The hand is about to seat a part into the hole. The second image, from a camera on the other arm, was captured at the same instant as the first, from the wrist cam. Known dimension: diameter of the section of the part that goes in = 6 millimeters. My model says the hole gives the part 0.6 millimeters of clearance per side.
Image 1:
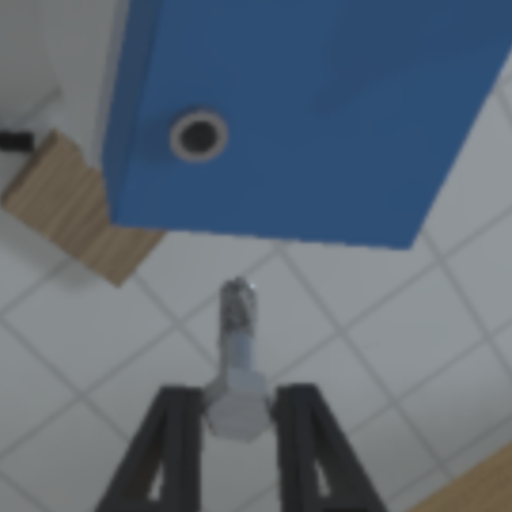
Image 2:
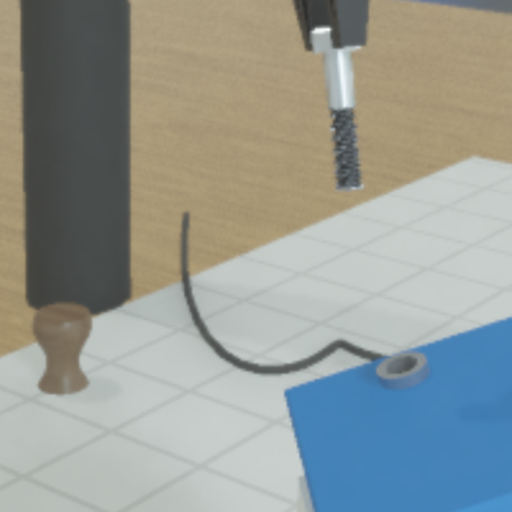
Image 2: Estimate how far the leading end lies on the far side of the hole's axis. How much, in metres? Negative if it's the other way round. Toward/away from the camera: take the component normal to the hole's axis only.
-0.0001
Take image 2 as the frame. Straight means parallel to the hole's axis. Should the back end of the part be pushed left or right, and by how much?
Left, 10°
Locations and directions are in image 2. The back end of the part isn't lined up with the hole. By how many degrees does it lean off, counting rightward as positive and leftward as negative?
+10°
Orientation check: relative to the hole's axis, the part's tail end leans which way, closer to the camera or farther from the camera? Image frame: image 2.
Farther
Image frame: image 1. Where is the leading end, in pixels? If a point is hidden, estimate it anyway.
[237, 292]
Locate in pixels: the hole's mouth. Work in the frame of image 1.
[199, 137]
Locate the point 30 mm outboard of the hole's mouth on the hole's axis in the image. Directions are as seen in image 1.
[226, 246]
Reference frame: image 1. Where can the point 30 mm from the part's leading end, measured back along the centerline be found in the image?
[238, 402]
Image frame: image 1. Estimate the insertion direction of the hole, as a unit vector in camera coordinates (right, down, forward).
[-0.18, -0.80, 0.58]
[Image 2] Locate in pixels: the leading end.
[349, 188]
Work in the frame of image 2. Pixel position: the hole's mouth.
[401, 365]
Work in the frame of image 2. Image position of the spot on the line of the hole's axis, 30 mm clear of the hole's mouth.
[364, 236]
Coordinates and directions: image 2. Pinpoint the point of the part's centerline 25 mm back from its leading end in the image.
[337, 67]
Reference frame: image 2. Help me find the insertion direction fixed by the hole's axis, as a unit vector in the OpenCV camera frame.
[0.27, 0.94, 0.21]
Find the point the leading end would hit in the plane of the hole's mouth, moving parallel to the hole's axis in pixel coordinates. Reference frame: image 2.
[400, 365]
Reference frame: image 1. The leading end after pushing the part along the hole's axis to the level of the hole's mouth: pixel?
[199, 138]
